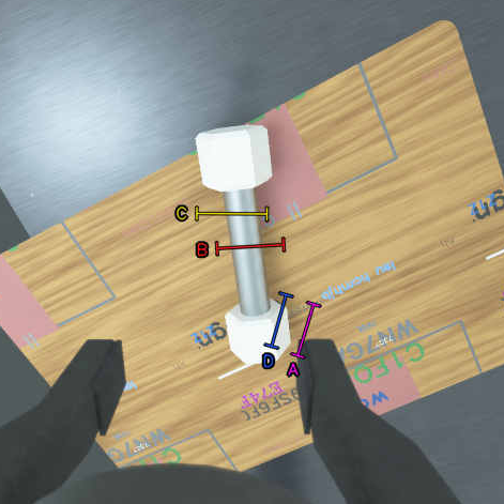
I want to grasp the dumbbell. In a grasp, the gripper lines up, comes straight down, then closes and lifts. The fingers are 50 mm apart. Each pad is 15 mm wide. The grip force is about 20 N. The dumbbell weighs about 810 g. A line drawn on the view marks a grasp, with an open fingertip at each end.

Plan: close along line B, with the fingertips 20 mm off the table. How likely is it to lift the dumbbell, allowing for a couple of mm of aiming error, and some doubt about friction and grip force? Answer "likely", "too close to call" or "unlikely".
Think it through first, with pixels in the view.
Open fingertips: (217, 248) and (283, 244)
Way in: clear.
The fingers overlap it by 14 mm from their tips.
Width at the pads: 24 mm
Once gripped, the pads press on it head-on.
Weight: about 810 g
Center of mass: (247, 249), 2 mm horizontally from the middle of where it's gripped
The pads can hold that.
Answer: likely
